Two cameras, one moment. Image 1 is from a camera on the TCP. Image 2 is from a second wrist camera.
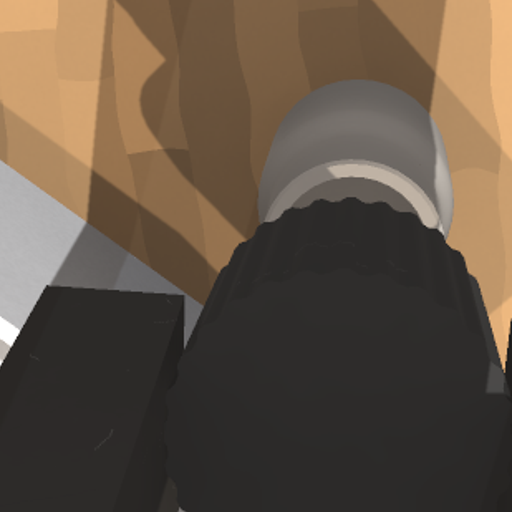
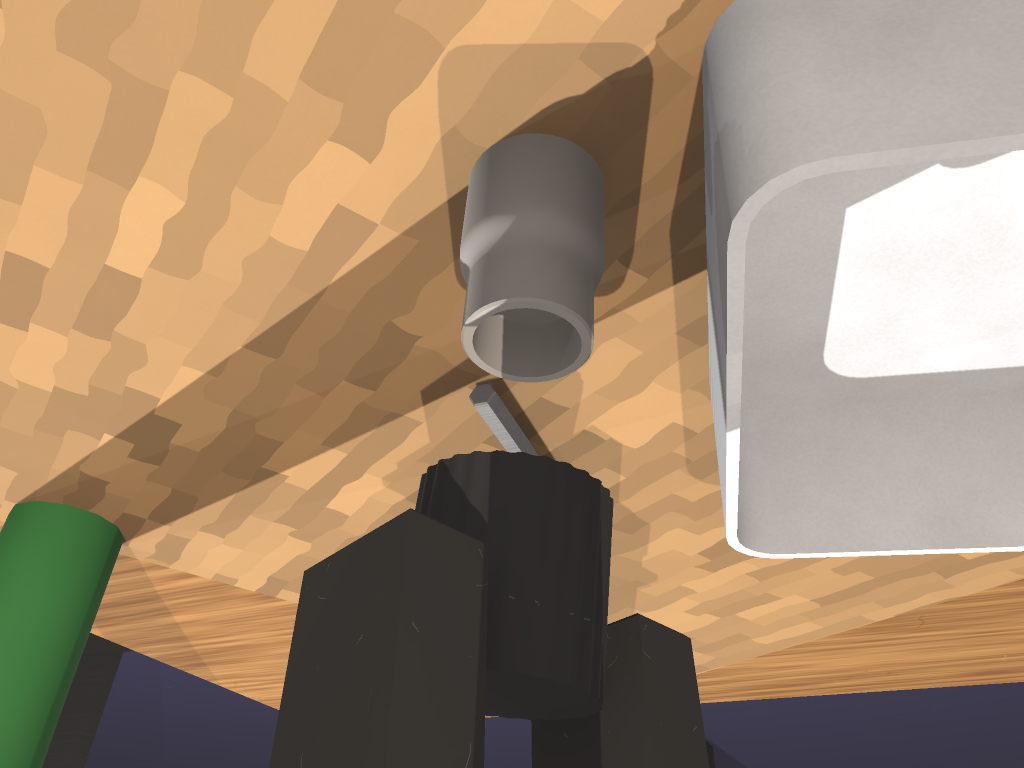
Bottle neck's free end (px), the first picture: (352, 249)
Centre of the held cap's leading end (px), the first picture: (346, 335)
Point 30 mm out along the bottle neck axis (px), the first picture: (346, 341)
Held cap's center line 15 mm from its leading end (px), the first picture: (342, 383)
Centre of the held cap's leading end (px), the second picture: (516, 496)
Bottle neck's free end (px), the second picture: (527, 344)
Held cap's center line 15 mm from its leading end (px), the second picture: (504, 592)
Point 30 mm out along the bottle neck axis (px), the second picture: (517, 498)
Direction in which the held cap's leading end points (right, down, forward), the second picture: [0.11, -0.84, 0.54]
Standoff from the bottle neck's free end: 29.5 mm
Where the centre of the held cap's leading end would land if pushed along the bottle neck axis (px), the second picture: (525, 345)
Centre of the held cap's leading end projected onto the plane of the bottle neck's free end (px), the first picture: (352, 246)

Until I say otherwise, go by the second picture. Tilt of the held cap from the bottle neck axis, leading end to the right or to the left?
Right

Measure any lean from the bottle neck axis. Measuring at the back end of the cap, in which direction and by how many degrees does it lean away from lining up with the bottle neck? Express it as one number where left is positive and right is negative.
+3°

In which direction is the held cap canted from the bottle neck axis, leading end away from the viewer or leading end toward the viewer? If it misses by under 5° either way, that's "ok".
ok

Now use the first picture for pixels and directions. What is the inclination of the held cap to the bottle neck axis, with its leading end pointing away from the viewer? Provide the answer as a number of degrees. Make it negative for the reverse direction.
5

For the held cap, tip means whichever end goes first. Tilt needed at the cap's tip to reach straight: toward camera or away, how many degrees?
Toward, 5°

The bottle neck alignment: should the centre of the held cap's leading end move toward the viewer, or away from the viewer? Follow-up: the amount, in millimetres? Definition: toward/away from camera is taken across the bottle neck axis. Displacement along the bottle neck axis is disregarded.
0.4 mm away
